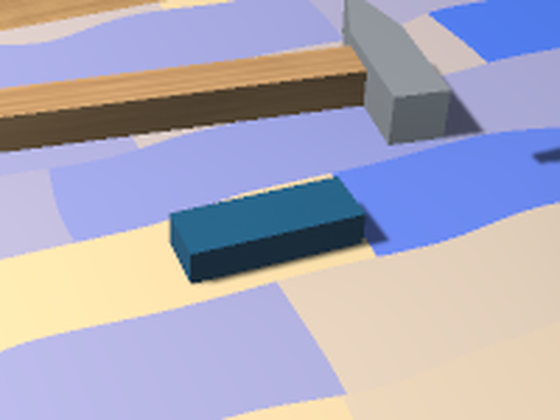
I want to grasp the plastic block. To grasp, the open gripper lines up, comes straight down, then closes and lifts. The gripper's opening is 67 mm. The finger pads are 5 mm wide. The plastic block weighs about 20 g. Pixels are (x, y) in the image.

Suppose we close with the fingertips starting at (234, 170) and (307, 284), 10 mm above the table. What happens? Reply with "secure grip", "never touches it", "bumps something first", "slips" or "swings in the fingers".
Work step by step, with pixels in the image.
Way in: clear.
The fingers overlap it by 4 mm from their tips.
Width at the pads: 22 mm
Once gripped, the pads press on it head-on.
Weight: about 20 g
Center of mass: (266, 228), 0 mm horizontally from the middle of where it's gripped
The pads can hold that.
Answer: secure grip
